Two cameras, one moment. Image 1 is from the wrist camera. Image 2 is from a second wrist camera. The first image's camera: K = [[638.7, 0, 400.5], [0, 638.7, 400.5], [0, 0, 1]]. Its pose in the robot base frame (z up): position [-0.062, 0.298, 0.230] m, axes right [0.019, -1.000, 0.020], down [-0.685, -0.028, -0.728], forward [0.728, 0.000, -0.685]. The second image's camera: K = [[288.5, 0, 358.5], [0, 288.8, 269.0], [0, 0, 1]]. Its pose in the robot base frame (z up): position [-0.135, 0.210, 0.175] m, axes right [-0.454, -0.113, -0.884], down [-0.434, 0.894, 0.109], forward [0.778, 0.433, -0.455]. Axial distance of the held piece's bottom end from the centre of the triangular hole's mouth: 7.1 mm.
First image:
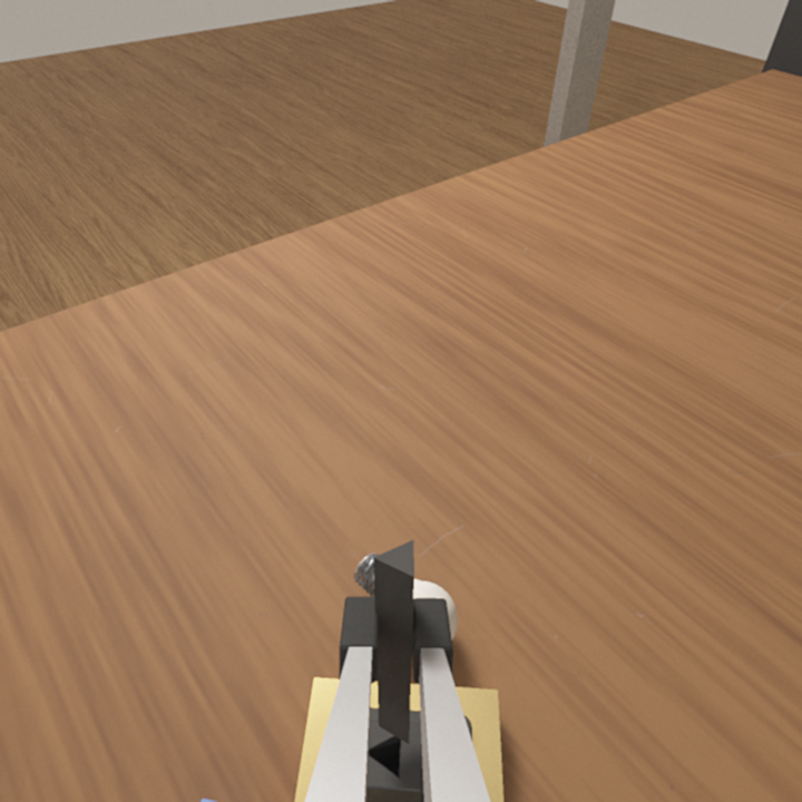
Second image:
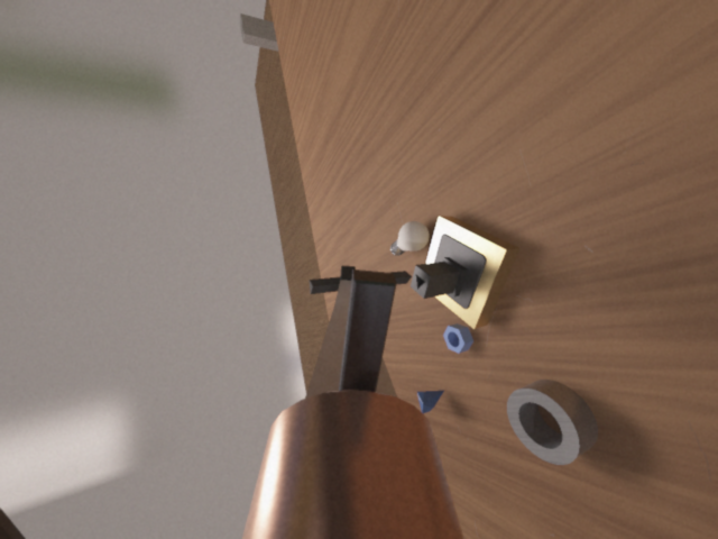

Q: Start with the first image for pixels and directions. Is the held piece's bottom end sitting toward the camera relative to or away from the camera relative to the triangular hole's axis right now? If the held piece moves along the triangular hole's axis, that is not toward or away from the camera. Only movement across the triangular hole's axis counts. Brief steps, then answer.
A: The first image: leading end at (398, 726), triangular hole at (388, 753)
The second image: leading end at (408, 276), triangular hole at (419, 281)
Let g be the gap along the axis, d the offset away from the first image's camera, and s the offset to the right in the first image
s ≈ 2.5 mm
In the first image it looks 6.2 mm out along the axis: 0.31 g + 0.95 d - 0.02 s = 6.2
In the second image it looks 6.9 mm out along the axis: 0.78 g + 0.51 d - 0.35 s = 6.9
Solving: g = 7.2 mm, d = 4.2 mm
Answer: away

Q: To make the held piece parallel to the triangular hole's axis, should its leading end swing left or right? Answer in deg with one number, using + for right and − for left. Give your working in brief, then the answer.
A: Leading end at (398, 726)
50 mm back along its center line: (400, 611)
If it were straight, that would be at (403, 633)
The difference has a component of 3.9 px left
At about 4.82 px/mm, that's 3.9 / 4.82 = 0.8 mm
Its back end leans asin(0.8 / 50) = 1° that way, so its leading end points right
Answer: -1

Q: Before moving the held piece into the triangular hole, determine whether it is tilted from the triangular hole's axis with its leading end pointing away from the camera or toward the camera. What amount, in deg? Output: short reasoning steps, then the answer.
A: If it were straight, the held piece would be seen about 20° from end-on
It's seen about 26° from end-on
Its back end leans 26 - 20 = 6° away from the camera, so its leading end points toward the camera
Answer: toward, 6 degrees
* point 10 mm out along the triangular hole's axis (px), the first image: (388, 739)
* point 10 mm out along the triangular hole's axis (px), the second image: (407, 283)
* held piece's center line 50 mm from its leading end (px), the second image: (338, 284)
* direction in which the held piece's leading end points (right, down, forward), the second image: [0.93, -0.08, 0.37]
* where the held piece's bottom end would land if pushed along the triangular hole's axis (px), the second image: (416, 275)
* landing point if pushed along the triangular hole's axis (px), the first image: (398, 736)
